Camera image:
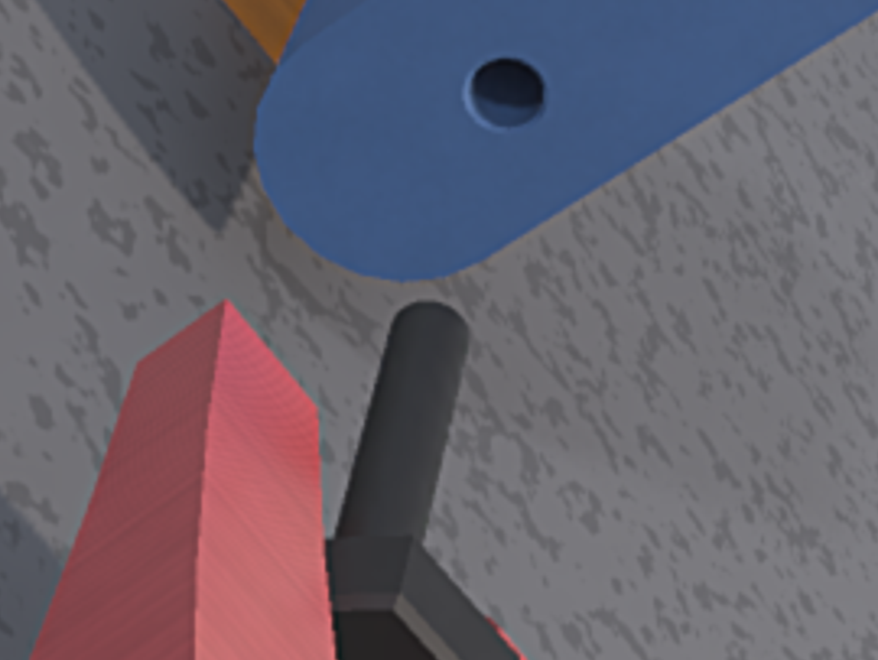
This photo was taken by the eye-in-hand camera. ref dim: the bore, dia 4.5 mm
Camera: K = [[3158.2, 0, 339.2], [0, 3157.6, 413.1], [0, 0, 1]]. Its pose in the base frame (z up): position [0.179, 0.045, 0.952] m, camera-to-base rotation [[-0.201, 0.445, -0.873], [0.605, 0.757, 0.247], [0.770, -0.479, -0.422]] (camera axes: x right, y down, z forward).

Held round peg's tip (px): (430, 335)
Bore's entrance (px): (505, 95)
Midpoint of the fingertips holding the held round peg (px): (364, 532)
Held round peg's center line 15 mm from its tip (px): (389, 497)
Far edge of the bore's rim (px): (496, 128)
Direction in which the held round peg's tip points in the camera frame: [0.16, -0.55, 0.82]
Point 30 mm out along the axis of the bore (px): (437, 331)
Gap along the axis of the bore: 26.9 mm
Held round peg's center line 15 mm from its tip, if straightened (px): (387, 480)
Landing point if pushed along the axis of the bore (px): (491, 124)
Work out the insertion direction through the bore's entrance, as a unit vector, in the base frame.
[-1.00, -0.06, 0.00]
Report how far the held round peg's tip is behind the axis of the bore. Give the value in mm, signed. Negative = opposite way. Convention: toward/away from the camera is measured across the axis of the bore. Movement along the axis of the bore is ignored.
2.1
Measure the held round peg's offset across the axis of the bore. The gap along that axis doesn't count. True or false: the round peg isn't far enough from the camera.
False
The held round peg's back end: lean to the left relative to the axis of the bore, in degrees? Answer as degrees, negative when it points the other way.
-1
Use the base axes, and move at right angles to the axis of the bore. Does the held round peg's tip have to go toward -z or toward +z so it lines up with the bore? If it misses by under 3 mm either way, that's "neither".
neither
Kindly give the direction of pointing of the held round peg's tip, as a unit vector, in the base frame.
[-0.99, -0.12, 0.04]
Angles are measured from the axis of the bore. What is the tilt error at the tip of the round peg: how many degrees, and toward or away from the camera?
4° toward the camera
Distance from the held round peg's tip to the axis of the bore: 2.1 mm
